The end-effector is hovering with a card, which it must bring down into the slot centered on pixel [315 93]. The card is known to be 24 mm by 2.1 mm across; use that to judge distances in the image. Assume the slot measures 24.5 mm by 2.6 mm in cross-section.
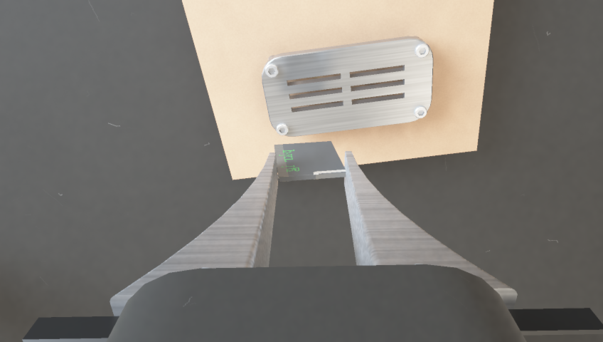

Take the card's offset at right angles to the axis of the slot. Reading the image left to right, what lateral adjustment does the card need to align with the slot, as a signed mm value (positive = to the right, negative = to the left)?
+6.8 mm

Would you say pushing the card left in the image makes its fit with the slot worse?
Yes

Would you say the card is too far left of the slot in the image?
Yes

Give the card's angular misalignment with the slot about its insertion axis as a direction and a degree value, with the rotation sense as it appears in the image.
clockwise 7 deg

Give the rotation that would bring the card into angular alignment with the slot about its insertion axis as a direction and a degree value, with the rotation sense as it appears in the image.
anticlockwise 7 deg

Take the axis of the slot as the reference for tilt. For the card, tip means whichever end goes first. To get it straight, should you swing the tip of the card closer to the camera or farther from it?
closer

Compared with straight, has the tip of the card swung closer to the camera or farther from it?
farther

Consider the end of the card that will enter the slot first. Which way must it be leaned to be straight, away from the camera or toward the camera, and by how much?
Toward the camera, 9°

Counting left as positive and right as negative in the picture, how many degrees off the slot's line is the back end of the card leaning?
-6°

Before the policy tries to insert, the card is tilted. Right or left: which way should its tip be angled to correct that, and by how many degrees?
Right, 6 degrees

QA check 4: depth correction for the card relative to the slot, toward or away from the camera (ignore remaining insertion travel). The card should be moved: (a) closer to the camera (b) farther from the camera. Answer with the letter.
a

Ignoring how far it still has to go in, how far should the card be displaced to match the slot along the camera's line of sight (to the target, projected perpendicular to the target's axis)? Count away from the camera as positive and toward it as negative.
-10.8 mm
